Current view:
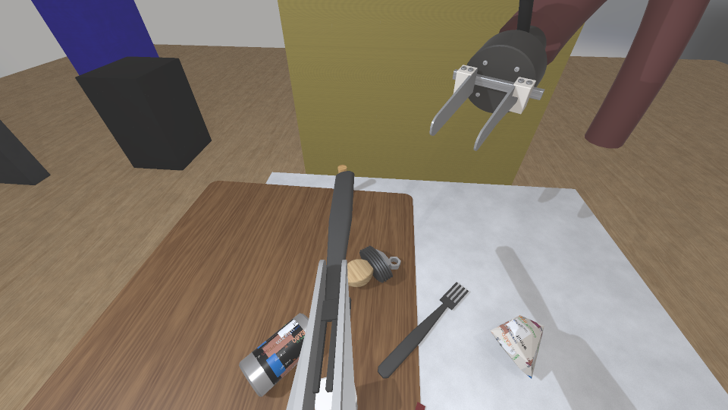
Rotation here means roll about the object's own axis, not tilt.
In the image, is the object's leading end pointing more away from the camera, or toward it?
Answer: Away
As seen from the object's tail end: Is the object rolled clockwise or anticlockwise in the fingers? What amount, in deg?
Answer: 12 degrees anticlockwise
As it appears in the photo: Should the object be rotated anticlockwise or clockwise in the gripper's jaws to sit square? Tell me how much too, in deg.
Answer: 12 degrees clockwise
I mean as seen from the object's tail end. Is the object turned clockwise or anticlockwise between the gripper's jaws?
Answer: Anticlockwise
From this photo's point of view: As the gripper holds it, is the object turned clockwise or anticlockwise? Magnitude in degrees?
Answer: 12 degrees anticlockwise
